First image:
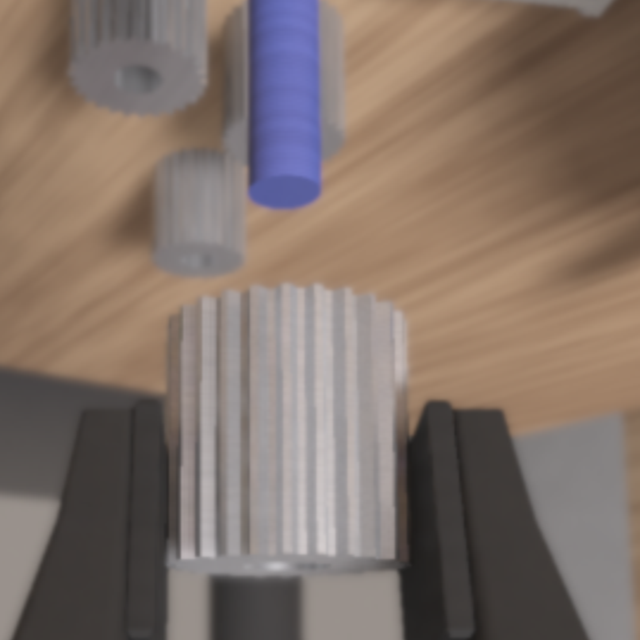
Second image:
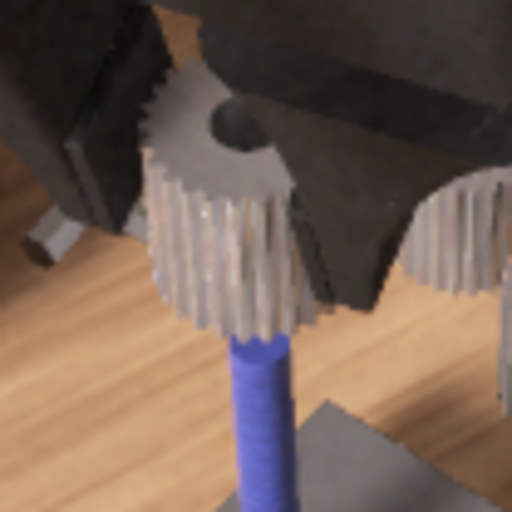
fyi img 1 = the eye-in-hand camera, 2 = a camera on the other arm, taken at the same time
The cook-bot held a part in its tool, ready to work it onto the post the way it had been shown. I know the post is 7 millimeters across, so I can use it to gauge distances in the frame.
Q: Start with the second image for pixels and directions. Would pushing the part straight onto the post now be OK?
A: Yes. It's lined up and straight, so slide it straight on.
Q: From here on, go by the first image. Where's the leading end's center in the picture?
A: (285, 328)
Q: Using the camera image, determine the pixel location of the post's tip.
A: (284, 193)
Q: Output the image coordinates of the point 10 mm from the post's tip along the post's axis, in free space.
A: (285, 293)
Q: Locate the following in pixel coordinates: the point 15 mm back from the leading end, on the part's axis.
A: (286, 485)
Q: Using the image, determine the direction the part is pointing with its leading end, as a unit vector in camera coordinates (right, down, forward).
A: [0.00, -0.99, 0.14]
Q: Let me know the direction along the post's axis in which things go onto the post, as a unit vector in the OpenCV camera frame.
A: [0.00, -0.99, 0.14]
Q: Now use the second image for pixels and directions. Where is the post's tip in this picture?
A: (259, 339)
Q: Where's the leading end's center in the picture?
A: (255, 261)
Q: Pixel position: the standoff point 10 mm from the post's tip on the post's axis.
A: (255, 282)
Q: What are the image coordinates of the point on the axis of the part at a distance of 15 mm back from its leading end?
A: (250, 170)
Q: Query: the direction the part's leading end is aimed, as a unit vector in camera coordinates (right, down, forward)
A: [-0.01, 0.63, 0.78]
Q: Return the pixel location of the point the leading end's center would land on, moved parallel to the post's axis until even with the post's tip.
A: (260, 337)
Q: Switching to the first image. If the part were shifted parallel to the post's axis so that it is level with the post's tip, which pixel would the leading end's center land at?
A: (284, 194)
